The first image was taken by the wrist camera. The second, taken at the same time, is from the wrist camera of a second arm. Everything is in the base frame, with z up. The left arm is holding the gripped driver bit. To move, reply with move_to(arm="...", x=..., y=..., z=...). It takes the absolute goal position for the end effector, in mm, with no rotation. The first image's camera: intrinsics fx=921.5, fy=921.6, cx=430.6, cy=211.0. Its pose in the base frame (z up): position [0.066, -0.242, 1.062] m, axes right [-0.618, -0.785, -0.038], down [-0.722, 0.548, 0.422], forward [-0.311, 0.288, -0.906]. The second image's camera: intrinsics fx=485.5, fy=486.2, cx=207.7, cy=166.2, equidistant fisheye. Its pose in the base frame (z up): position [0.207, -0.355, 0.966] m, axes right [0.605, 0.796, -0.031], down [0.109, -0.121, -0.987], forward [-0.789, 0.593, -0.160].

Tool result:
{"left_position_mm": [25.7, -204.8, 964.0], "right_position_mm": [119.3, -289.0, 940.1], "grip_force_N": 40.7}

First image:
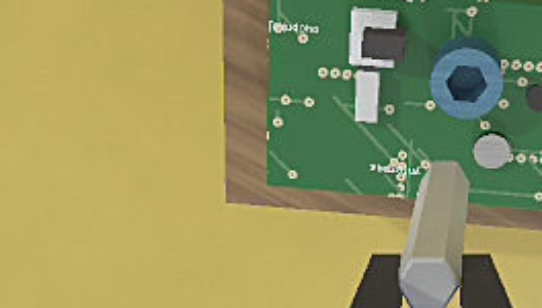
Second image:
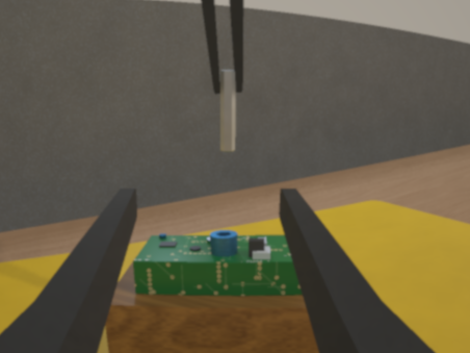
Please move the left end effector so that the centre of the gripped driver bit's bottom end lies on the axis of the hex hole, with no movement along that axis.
move_to(arm="left", x=25.6, y=-208.5, z=964.0)
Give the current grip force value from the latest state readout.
40.7 N
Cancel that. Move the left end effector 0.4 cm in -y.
move_to(arm="left", x=25.7, y=-208.8, z=964.0)
